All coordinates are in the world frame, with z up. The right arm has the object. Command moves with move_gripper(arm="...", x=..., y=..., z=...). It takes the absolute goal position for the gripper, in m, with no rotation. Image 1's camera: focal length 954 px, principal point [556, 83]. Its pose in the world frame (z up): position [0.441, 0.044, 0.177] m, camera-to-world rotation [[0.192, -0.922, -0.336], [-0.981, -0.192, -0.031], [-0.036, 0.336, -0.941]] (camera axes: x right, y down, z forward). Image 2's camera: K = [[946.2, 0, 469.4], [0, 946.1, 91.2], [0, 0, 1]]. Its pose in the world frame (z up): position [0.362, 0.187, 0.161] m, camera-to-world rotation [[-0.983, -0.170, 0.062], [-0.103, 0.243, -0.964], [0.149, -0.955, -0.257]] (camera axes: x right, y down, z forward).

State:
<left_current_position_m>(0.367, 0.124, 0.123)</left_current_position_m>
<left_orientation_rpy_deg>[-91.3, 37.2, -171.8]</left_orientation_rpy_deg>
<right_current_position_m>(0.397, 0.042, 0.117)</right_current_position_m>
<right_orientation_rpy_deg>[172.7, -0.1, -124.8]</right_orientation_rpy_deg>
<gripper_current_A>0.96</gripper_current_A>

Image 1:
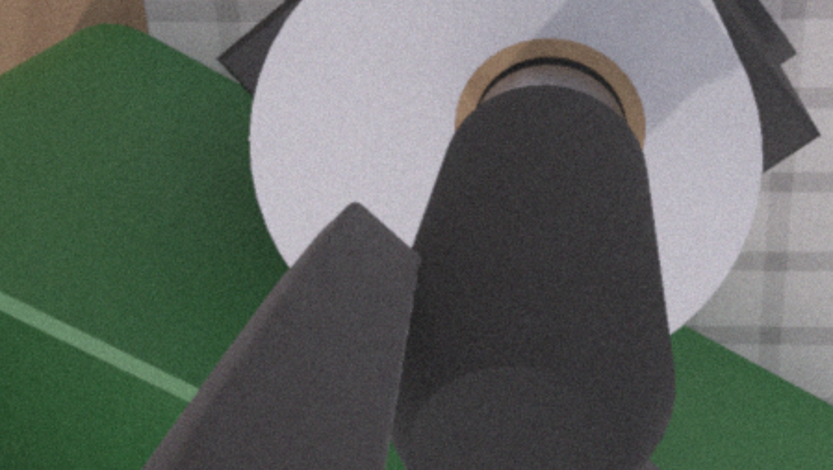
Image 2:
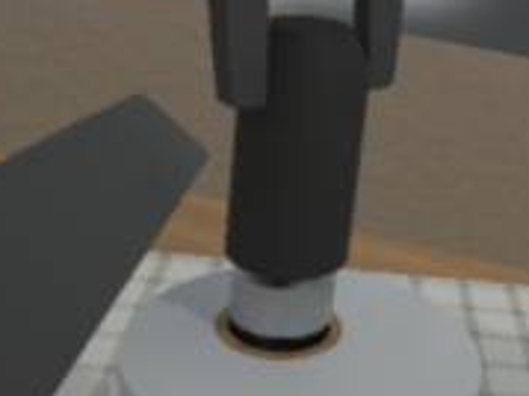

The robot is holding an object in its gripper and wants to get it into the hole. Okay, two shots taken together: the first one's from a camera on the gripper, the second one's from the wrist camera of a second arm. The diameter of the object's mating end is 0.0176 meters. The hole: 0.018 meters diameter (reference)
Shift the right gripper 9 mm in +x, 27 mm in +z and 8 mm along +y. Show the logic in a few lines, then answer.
Now at (0.397, 0.042, 0.117)
Move by (0.009, 0.008, 0.027)
x: 0.397 + 0.009 = 0.406
y: 0.042 + 0.008 = 0.050
z: 0.117 + 0.027 = 0.144
=> move_gripper(arm="right", x=0.406, y=0.050, z=0.144)
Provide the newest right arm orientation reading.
[172.7, -0.1, -124.8]
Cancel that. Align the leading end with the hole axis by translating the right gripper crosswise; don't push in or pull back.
move_gripper(arm="right", x=0.397, y=0.042, z=0.117)
